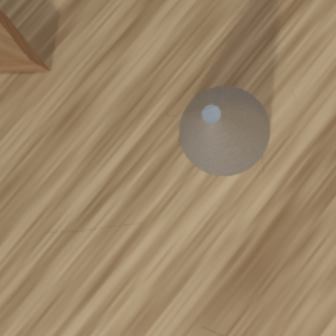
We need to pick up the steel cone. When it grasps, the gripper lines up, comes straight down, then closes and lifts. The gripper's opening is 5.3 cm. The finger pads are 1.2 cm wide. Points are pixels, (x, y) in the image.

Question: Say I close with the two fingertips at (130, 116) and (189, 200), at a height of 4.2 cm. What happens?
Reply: The fingers miss it, and close on air.
